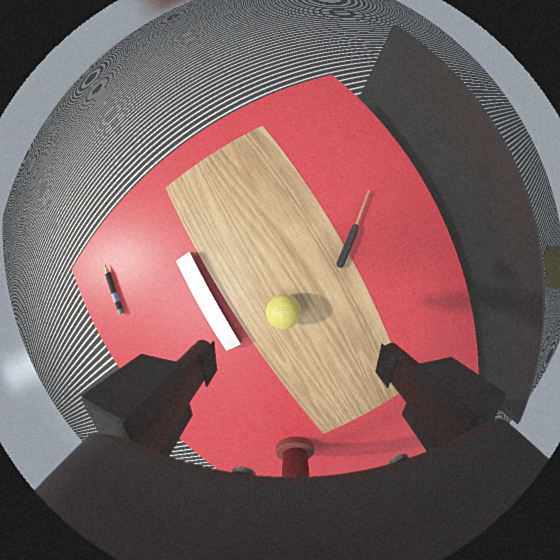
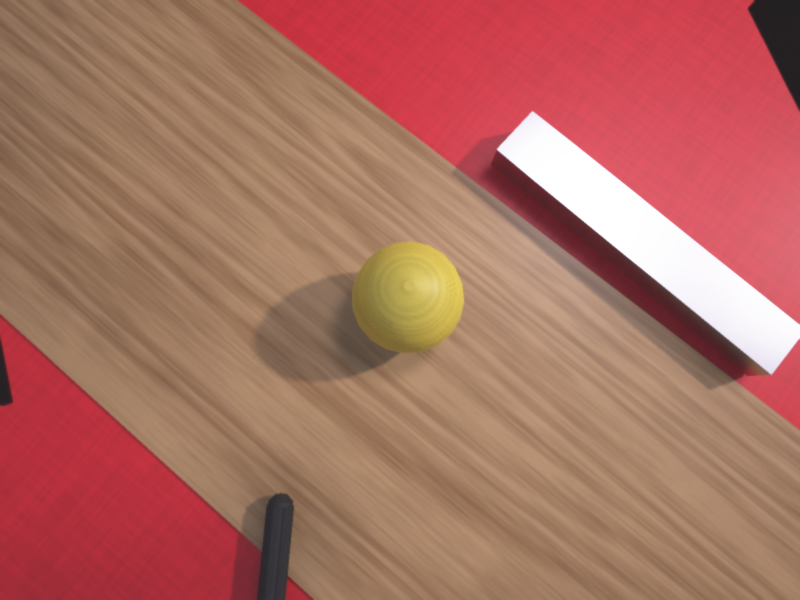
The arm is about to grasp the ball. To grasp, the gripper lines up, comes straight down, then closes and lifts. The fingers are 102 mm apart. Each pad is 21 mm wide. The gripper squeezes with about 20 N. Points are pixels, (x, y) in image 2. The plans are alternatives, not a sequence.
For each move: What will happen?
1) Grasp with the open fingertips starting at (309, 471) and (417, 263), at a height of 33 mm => A finger hits the ball on the way in.
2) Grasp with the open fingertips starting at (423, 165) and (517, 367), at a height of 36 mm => A finger catches its edge, and pushes it aside.
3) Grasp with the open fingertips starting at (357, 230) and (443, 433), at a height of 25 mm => It's held firmly, and lifts cleanly.
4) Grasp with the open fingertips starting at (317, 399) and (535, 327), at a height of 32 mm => It slips out as the fingers close.
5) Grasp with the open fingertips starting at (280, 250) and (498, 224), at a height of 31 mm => A finger catches its edge, and pushes it aside.
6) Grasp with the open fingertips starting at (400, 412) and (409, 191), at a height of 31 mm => It's held firmly, and lifts cleanly.
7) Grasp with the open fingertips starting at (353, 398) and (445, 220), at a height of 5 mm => It's held firmly, and lifts cleanly.
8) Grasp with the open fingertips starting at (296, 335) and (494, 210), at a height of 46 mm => It slips out of the fingers as they lift.
